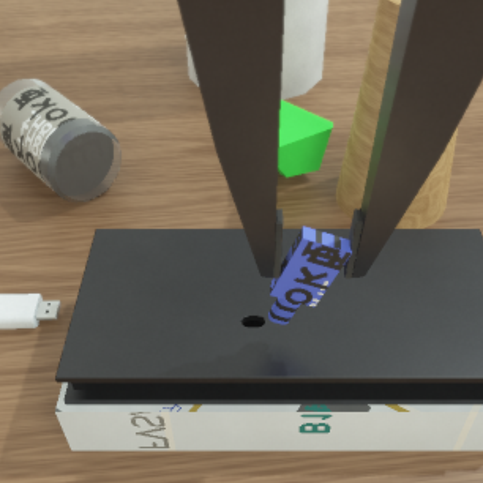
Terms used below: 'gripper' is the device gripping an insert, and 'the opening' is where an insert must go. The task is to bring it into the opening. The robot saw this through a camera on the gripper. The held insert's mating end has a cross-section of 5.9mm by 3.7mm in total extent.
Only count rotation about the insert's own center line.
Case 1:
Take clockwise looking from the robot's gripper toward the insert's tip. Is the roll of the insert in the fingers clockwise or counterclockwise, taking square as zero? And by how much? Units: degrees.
Clockwise, 4°
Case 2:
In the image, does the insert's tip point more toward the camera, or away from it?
Away
